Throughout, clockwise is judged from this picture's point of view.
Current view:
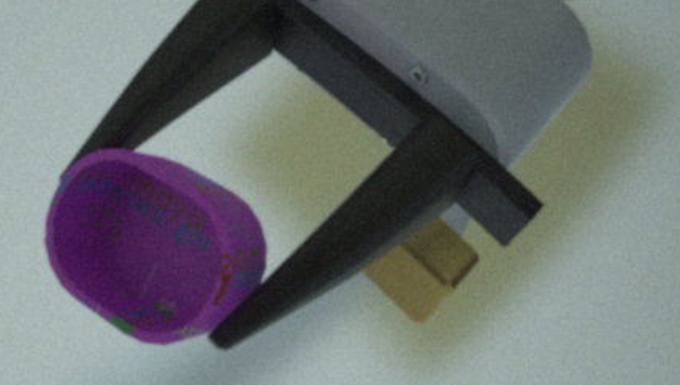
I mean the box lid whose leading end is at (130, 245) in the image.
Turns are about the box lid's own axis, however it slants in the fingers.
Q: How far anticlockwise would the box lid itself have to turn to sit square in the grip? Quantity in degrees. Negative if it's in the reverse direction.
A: -13

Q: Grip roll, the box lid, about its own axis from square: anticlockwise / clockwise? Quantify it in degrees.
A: Anticlockwise, 13°
